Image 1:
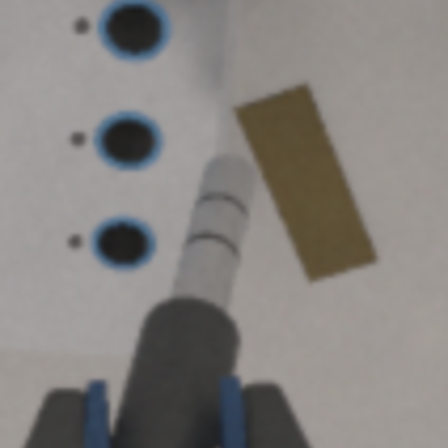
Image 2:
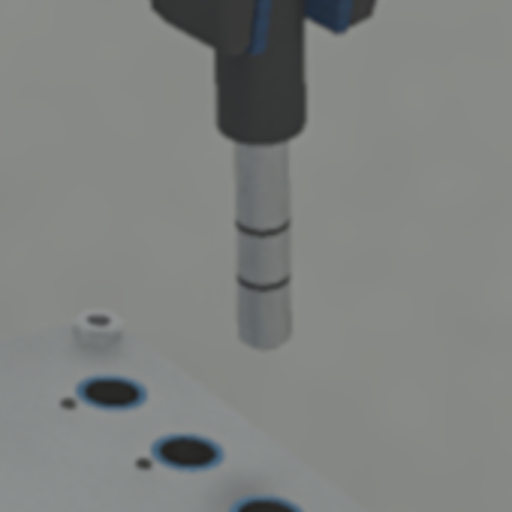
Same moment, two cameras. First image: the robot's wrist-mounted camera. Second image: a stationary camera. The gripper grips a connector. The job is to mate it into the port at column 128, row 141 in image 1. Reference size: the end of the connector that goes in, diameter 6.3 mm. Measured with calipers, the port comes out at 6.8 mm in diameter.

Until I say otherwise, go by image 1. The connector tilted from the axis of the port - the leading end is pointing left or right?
right

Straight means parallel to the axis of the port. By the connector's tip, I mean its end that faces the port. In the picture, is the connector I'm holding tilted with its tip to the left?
No

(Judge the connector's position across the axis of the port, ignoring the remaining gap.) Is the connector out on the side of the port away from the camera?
No

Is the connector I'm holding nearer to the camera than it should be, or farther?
It's nearer than it should be.

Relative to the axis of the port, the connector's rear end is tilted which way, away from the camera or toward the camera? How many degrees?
away, 1 degree
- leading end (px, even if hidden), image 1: [231, 172]
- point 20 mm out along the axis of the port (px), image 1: [121, 236]
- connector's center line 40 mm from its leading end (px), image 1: [174, 402]
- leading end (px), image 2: [264, 339]
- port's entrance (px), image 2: [187, 452]
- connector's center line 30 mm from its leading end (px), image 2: [261, 121]
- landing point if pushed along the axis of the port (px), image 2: [256, 415]
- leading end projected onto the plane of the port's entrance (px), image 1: [229, 126]
